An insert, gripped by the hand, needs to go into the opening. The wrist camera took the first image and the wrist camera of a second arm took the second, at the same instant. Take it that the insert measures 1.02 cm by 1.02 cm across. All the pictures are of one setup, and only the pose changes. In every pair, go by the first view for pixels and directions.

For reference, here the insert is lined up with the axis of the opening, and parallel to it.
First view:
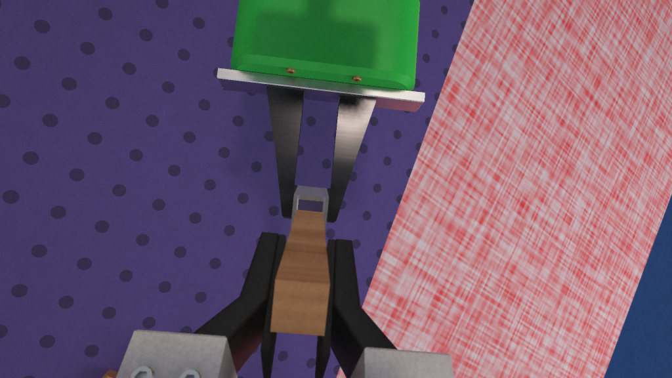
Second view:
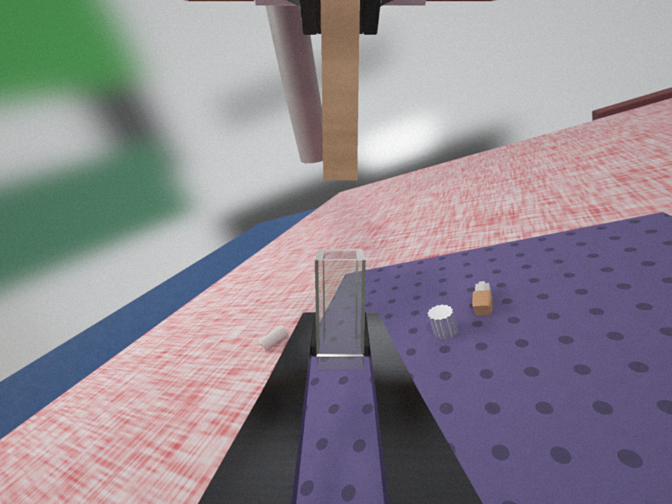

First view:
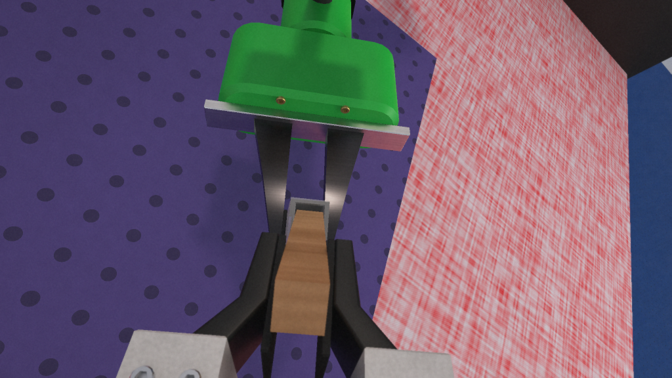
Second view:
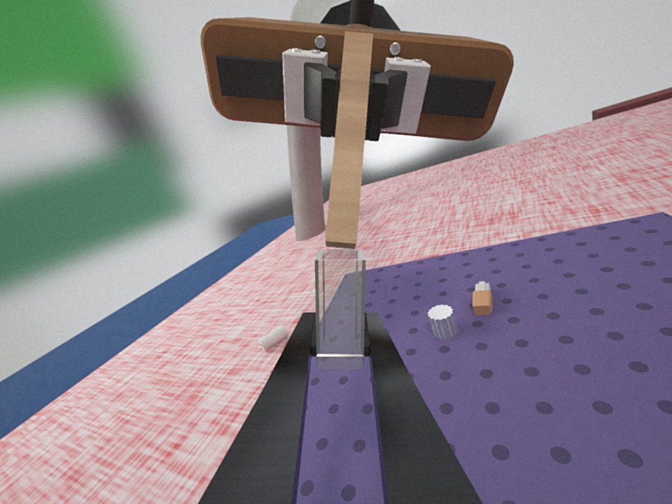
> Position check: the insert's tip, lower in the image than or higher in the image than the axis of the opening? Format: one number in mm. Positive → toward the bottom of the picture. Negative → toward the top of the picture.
3
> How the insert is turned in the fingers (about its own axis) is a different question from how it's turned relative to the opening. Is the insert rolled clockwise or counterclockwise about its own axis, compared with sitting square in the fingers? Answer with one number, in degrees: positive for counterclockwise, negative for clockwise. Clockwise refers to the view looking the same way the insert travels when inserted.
0
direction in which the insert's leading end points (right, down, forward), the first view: [-0.05, -0.11, 0.99]

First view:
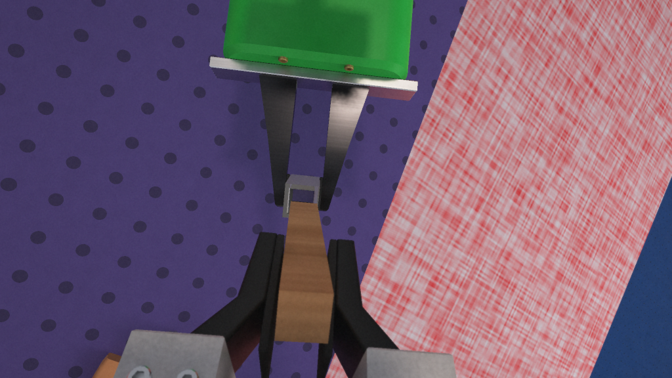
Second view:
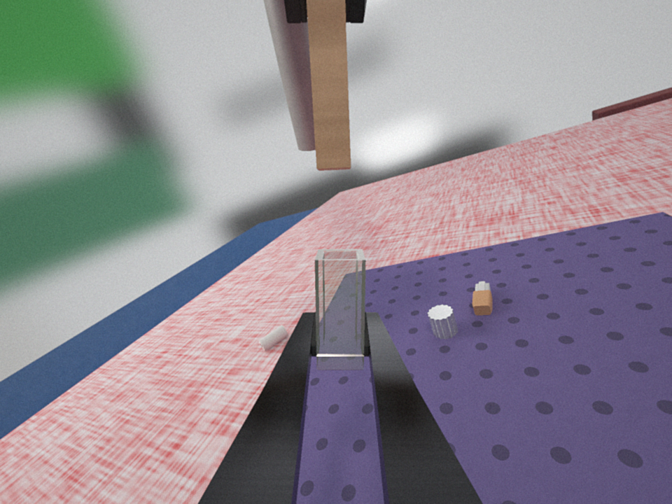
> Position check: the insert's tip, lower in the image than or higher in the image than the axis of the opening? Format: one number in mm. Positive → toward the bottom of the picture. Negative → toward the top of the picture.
0
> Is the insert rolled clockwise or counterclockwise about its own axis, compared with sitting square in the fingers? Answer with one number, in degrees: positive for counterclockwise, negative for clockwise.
0
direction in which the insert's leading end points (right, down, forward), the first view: [-0.09, -0.18, 0.98]

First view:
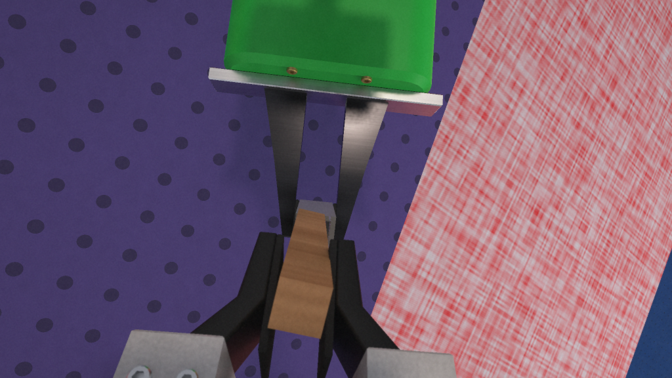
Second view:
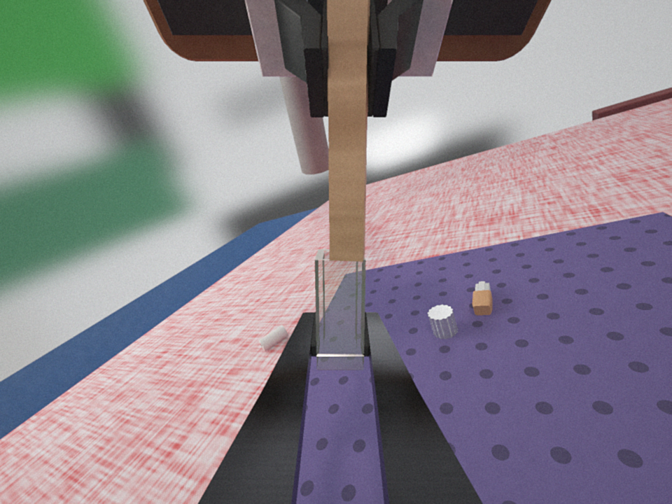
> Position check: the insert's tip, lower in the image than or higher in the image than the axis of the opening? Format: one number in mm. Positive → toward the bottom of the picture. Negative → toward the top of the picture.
-4
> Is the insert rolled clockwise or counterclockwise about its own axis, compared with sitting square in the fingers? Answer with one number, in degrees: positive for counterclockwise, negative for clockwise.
-8
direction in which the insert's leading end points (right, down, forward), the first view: [-0.05, -0.11, 0.99]

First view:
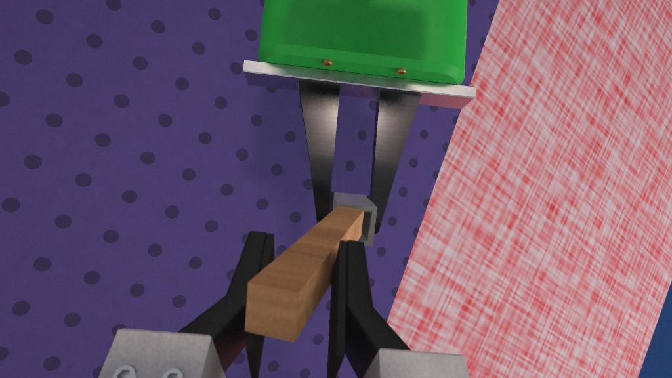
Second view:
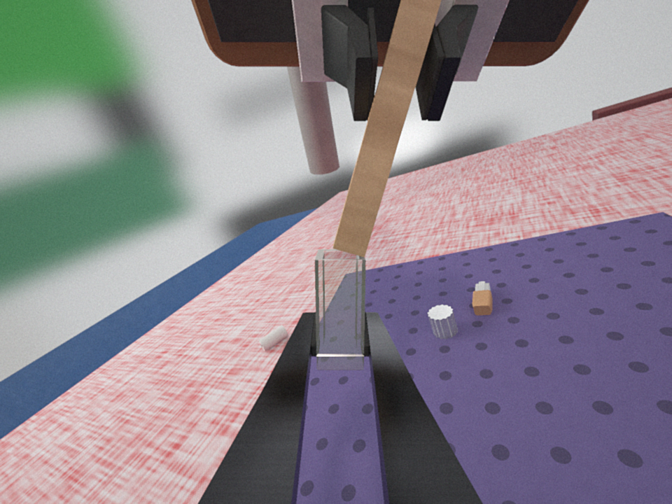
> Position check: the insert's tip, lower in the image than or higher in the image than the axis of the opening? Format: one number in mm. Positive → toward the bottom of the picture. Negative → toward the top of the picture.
-2
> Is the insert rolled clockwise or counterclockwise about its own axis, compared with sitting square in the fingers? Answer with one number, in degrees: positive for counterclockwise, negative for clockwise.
1
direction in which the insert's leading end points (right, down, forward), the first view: [0.23, -0.14, 0.96]
